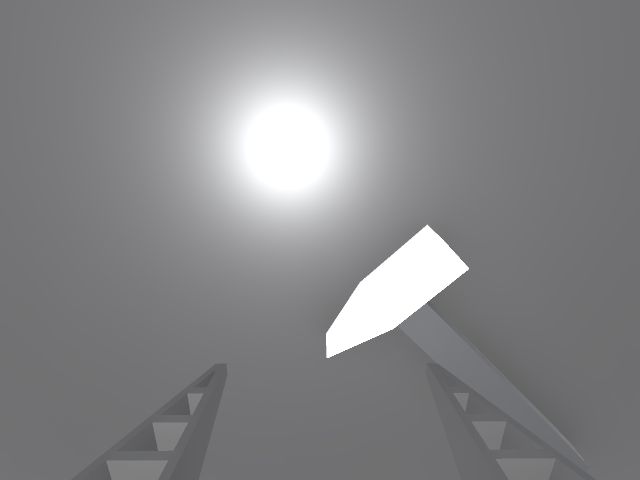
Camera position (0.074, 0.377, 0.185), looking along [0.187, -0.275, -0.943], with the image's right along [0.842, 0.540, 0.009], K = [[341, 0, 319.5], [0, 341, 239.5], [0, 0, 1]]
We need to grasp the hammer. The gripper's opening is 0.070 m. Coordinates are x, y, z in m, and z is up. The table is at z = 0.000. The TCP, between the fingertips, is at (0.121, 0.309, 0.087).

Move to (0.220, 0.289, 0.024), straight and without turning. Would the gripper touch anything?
No.
